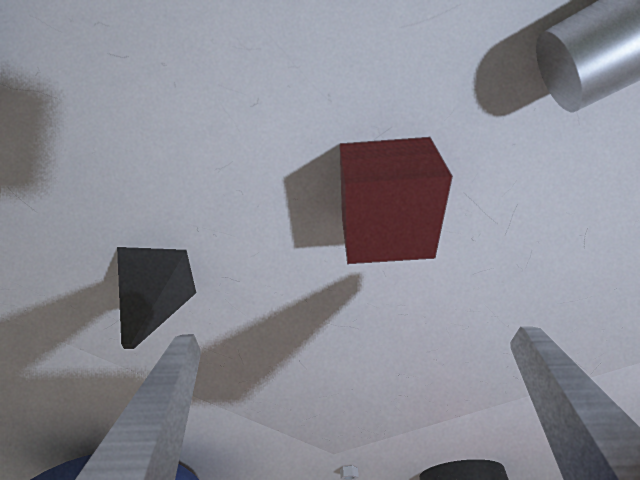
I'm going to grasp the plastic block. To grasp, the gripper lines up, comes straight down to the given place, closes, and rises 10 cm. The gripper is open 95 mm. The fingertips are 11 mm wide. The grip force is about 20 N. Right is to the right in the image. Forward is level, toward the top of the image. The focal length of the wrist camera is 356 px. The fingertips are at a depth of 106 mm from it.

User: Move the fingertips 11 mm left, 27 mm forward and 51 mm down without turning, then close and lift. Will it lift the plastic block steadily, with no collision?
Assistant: Yes

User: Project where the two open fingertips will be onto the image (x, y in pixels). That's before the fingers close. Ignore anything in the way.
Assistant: (182, 174) and (450, 169)

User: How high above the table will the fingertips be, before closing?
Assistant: 5 mm
